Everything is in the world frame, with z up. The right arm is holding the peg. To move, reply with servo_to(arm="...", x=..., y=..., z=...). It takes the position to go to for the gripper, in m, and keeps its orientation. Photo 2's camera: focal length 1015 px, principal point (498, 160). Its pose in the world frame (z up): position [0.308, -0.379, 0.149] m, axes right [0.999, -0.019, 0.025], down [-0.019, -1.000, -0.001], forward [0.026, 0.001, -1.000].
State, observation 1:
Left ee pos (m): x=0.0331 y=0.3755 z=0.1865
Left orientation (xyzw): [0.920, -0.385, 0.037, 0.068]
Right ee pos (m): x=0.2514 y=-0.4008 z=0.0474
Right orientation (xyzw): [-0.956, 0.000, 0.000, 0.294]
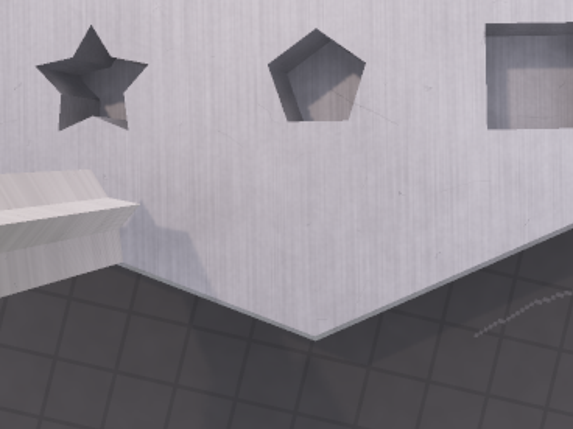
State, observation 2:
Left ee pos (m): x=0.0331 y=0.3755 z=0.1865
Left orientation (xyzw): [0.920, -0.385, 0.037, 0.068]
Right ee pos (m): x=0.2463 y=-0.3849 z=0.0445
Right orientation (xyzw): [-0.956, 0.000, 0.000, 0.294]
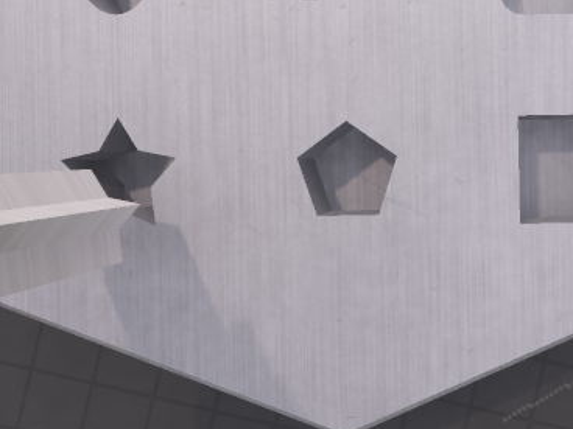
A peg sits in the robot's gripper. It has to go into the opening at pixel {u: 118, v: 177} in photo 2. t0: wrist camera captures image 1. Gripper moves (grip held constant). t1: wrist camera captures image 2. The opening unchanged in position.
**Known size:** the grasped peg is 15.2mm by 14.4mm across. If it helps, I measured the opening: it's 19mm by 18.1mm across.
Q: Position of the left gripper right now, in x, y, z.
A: x=0.0331 y=0.3755 z=0.1865

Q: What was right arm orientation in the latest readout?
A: [-0.956, 0.000, 0.000, 0.294]
